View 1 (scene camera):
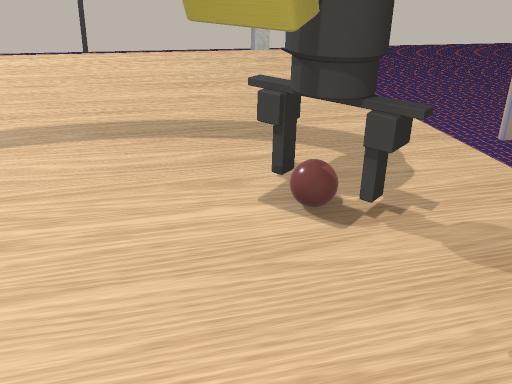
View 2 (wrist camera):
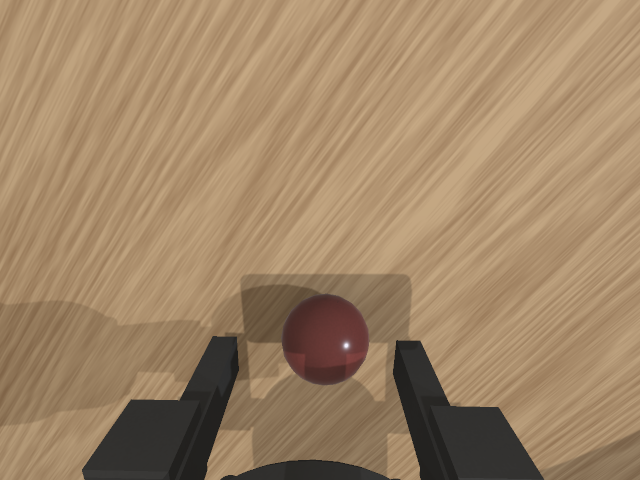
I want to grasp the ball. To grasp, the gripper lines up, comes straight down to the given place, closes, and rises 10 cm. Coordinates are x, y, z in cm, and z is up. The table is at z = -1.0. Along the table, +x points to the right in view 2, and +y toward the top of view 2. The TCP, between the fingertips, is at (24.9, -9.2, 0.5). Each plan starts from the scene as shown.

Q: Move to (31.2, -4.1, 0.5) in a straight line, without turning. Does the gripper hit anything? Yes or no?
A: Yes

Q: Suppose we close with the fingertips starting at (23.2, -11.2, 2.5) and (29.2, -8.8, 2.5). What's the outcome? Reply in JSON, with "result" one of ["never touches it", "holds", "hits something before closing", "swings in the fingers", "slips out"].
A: {"result": "never touches it"}

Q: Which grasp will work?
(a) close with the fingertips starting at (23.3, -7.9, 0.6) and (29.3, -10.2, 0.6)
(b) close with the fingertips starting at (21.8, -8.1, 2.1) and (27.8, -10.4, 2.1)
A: (a)

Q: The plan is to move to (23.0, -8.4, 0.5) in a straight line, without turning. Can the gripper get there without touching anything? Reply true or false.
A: false

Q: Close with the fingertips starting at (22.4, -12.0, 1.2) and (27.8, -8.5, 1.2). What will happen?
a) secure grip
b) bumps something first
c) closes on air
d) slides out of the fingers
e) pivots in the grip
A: d

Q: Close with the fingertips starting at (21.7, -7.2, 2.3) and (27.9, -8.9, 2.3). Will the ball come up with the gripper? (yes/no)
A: no
